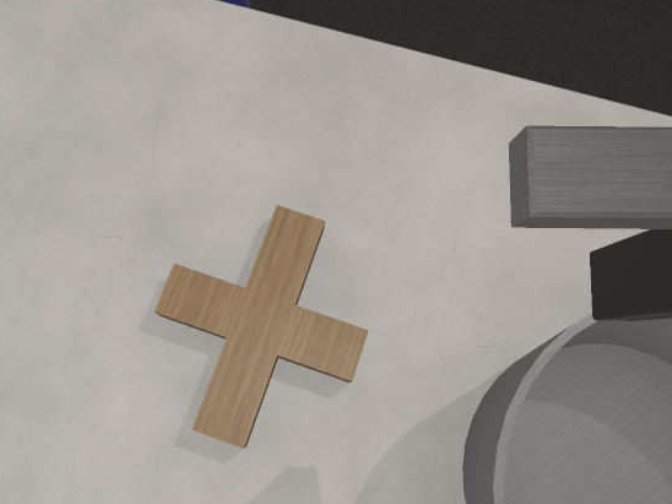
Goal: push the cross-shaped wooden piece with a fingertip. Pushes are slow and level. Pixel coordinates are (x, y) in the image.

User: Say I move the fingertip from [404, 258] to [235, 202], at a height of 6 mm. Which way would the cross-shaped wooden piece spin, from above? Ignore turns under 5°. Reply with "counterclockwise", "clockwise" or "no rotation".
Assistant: counterclockwise
